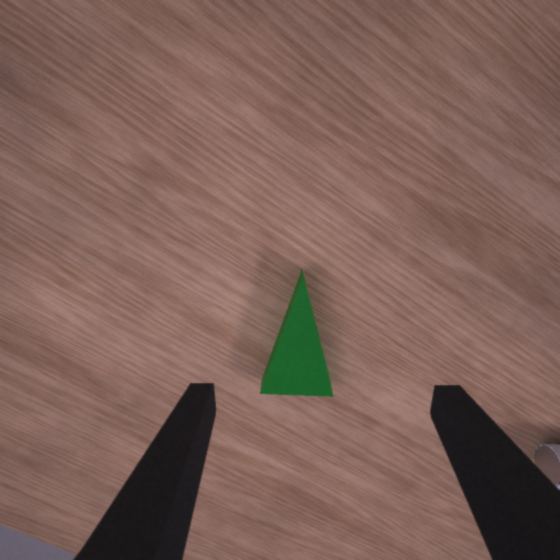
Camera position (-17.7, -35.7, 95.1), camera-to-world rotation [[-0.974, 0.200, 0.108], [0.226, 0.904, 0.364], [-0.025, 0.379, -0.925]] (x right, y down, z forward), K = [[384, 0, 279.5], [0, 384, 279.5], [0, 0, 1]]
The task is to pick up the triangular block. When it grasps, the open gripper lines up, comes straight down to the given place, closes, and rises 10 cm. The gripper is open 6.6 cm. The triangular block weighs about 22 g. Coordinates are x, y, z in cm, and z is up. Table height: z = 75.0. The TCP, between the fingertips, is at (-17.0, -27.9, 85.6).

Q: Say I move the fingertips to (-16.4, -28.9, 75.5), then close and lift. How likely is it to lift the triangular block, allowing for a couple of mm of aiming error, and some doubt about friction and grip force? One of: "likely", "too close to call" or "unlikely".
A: too close to call

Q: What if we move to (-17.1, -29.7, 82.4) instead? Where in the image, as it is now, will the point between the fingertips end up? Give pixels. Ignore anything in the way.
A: (309, 300)

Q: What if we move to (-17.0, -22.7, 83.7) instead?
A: (343, 469)

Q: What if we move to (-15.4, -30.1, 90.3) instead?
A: (230, 490)

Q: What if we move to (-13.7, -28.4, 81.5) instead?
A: (232, 333)

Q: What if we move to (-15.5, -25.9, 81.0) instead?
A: (289, 370)

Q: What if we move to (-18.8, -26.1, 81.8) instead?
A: (368, 362)
